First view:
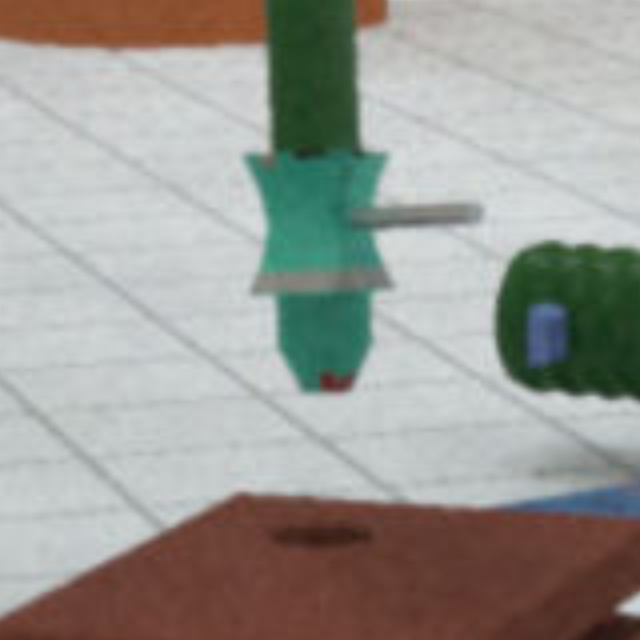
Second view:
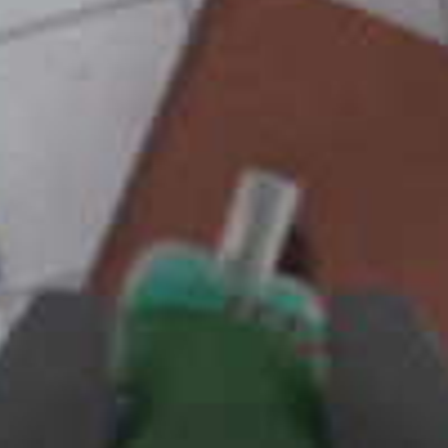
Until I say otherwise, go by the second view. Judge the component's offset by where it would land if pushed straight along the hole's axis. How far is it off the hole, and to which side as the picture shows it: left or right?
6.6 mm to the left
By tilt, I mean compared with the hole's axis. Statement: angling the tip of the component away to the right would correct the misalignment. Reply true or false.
false
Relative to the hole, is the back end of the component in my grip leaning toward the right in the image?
No
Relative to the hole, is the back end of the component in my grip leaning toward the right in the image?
No
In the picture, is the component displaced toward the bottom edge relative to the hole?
No
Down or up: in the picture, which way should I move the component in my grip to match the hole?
down
